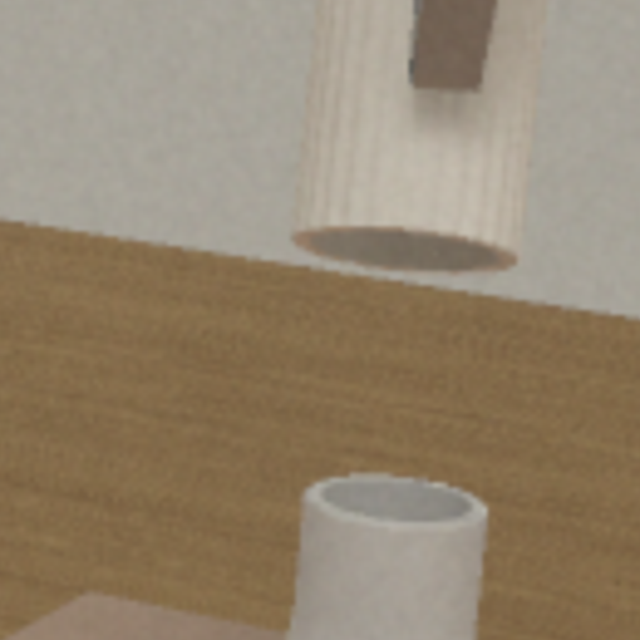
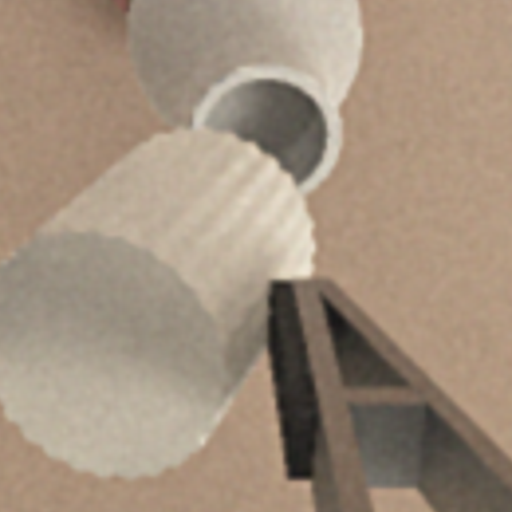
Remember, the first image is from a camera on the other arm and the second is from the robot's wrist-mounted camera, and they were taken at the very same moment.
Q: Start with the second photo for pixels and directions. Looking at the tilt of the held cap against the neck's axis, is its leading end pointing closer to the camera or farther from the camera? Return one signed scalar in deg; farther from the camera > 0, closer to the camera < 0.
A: 7
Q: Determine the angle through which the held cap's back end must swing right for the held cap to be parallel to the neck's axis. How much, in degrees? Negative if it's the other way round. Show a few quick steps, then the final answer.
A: Leading end at (206, 233)
20 mm back along its center line: (137, 311)
If it were straight, that would be at (214, 329)
The difference has a component of 74.1 px left
At about 10.47 px/mm, that's 74.1 / 10.47 = 7.1 mm
Its back end leans asin(7.1 / 20) = 21° that way, so its leading end points right
=> 21
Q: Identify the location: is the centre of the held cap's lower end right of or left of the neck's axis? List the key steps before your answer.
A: Leading end at (206, 233), neck at (264, 138)
Gap along the axis ≈ 25.1 mm
Pushed straight on, it lands at (199, 142)
Its miss has a component of 65.7 px left
Scale that way ≈ 7.99 px/mm
Offset = 65.7 / 7.99 = 8.2 mm
=> Left
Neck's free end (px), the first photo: (396, 499)
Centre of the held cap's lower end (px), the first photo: (404, 250)
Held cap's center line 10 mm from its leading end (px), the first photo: (414, 158)
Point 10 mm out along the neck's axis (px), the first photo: (405, 408)
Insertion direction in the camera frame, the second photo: [-0.05, -0.32, 0.95]
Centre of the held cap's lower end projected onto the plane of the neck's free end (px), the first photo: (382, 478)
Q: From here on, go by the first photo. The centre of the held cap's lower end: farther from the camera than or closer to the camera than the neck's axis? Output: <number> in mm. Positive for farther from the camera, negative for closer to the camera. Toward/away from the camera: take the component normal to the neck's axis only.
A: 8.1
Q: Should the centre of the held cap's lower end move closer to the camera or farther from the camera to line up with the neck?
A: Closer
